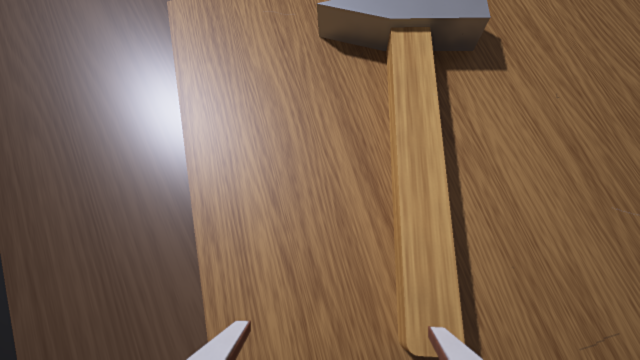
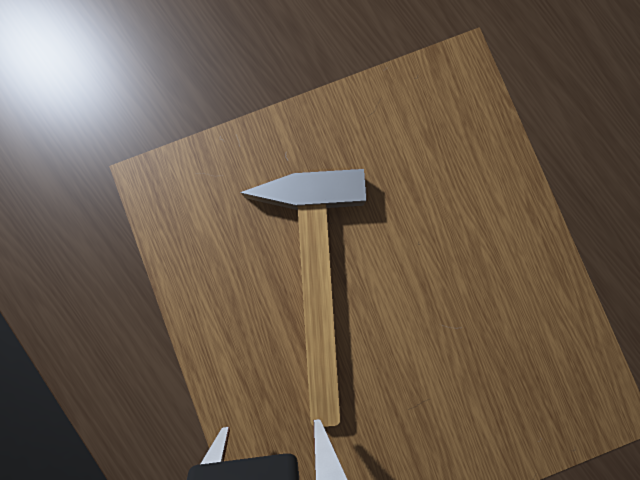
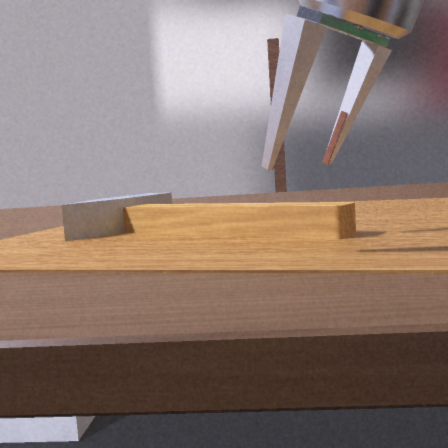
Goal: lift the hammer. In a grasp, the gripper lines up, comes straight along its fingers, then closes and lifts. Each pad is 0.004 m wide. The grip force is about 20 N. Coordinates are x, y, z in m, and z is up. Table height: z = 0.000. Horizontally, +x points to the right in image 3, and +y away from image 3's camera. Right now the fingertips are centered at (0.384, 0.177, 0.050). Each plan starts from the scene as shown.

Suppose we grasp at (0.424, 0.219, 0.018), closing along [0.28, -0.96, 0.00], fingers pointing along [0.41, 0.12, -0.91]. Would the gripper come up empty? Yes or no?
Yes

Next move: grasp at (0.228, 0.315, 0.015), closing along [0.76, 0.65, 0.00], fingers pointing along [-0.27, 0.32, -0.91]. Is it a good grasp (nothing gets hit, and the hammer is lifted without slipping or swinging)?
No

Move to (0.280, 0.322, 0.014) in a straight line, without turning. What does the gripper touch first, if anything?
Nothing
